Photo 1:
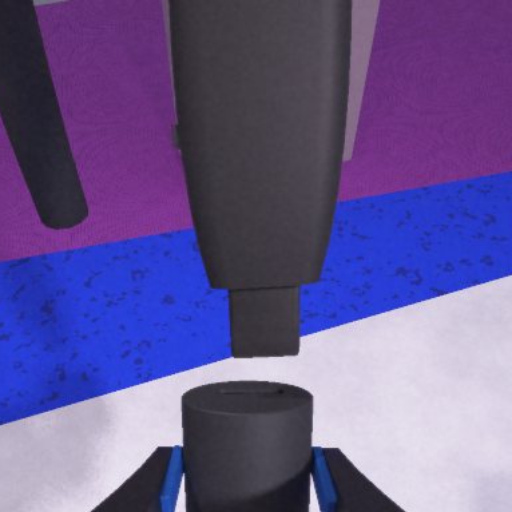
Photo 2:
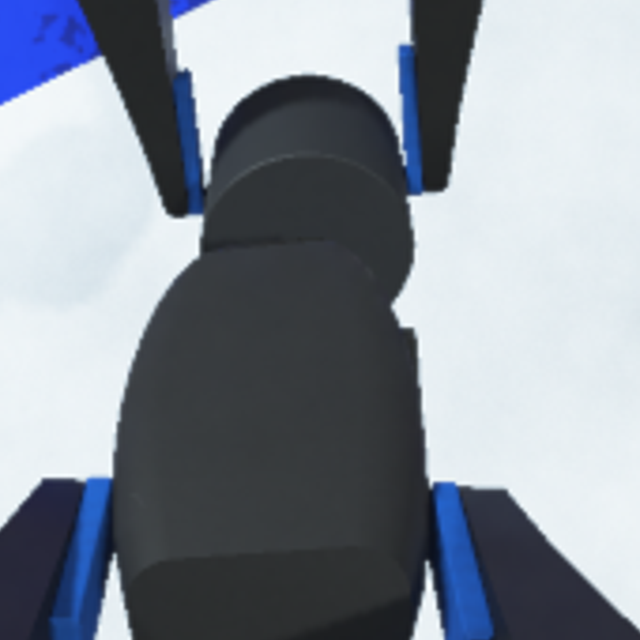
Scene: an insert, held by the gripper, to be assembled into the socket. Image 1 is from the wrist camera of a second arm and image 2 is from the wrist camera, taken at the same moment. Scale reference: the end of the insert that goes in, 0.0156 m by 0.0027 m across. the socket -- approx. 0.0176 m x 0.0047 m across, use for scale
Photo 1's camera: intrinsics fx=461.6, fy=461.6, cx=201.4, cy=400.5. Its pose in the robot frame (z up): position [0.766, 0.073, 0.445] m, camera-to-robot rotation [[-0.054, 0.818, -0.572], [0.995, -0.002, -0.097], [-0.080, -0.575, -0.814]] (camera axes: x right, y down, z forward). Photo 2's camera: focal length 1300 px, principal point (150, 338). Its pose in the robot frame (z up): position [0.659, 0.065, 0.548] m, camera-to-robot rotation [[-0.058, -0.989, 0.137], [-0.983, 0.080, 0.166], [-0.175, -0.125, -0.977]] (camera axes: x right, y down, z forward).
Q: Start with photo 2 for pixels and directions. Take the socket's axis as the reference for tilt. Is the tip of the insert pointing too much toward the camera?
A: No

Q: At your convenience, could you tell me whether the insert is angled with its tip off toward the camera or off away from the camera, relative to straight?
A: Away

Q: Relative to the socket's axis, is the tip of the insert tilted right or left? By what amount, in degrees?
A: left, 1 degree

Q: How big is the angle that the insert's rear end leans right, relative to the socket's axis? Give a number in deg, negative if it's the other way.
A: 1

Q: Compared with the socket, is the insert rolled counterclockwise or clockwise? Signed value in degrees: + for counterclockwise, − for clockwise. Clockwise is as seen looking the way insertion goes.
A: 0

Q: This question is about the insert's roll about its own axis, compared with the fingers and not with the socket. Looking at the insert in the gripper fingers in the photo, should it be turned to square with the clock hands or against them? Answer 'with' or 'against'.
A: with

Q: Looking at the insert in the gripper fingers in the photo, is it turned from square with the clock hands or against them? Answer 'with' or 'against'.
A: against

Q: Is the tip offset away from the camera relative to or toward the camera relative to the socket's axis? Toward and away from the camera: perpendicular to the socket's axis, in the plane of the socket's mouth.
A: toward

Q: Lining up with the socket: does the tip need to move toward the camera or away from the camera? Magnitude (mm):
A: away, 10 mm
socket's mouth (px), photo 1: (250, 391)
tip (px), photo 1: (265, 355)
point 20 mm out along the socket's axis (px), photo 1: (250, 313)
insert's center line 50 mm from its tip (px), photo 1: (260, 99)
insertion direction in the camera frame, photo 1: [0.03, 0.96, 0.27]
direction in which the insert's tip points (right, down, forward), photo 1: [0.08, 0.91, 0.41]
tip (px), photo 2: (272, 249)
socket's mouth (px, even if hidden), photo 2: (302, 270)
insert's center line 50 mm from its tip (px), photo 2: (270, 400)
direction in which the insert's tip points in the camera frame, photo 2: [0.09, -0.39, 0.92]
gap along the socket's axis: 11 mm
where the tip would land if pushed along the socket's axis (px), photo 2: (273, 214)
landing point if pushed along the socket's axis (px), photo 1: (264, 402)

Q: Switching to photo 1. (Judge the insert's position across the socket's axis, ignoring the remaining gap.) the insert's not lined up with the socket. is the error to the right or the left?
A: to the right

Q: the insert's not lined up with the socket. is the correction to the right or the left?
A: to the left

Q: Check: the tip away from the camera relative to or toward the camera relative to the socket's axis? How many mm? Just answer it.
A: toward, 10 mm
